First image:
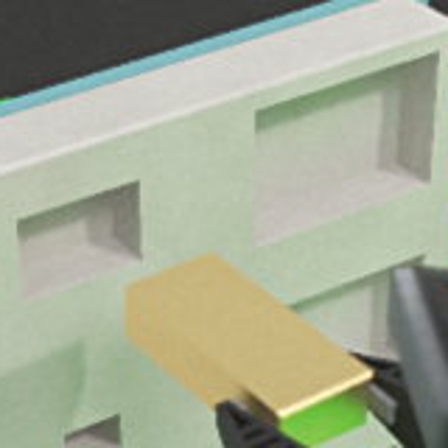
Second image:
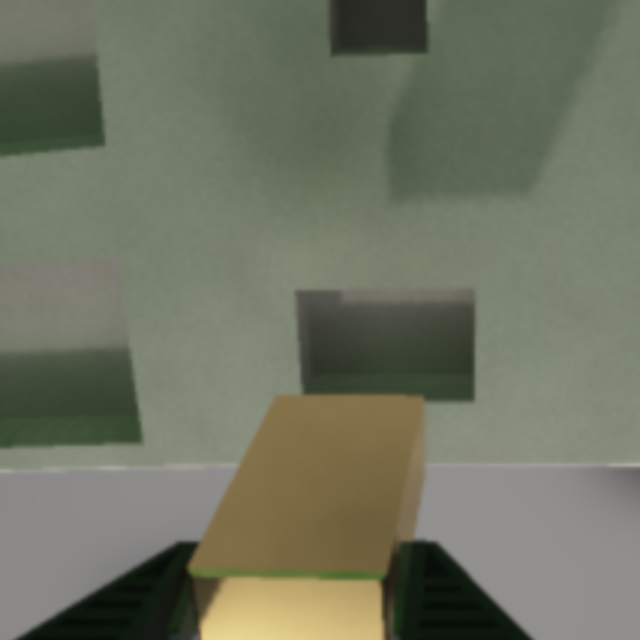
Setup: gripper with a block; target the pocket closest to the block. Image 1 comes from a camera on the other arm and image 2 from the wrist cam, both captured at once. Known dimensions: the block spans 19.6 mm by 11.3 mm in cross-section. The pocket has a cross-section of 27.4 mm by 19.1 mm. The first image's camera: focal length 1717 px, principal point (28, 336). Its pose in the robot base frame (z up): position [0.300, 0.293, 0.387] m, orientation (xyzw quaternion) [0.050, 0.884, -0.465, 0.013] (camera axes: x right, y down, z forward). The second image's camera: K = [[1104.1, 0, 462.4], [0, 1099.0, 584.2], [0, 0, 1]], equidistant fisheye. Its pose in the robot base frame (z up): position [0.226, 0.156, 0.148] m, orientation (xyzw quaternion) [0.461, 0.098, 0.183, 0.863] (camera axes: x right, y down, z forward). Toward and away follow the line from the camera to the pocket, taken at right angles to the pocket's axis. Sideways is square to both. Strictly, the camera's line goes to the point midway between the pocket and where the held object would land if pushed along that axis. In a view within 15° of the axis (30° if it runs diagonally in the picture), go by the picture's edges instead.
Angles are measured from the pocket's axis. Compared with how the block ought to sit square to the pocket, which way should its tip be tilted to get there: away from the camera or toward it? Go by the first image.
Away from the camera

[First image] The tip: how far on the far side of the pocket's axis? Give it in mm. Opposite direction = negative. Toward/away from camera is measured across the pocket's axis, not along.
+0.5

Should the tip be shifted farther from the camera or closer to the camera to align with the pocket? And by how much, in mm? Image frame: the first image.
0.5 mm closer

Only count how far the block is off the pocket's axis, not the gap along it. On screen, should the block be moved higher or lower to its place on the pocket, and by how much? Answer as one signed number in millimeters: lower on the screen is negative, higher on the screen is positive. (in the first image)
-3.4 mm

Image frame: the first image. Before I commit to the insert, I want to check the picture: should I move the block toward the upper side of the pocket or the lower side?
Move it toward the lower side in the picture.
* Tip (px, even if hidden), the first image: (167, 291)
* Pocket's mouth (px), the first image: (81, 241)
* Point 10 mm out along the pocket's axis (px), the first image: (107, 263)
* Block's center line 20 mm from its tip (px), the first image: (232, 344)
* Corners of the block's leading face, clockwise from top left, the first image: (125, 285), (208, 252), (207, 297), (126, 330)
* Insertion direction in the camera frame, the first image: [-0.47, -0.47, 0.74]
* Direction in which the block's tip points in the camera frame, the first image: [-0.52, -0.48, 0.71]
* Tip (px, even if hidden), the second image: (352, 432)
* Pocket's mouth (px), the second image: (386, 346)
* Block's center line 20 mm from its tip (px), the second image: (329, 500)
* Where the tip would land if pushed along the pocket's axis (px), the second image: (367, 357)
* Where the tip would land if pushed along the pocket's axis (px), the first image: (94, 229)

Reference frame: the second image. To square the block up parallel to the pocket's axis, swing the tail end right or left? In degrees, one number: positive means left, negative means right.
-3.1

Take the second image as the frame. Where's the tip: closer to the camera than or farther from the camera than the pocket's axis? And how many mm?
2.3 mm farther

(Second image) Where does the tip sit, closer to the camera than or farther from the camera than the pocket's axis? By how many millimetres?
2.3 mm farther

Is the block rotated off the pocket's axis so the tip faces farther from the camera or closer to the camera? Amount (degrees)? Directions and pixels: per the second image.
1.3° farther
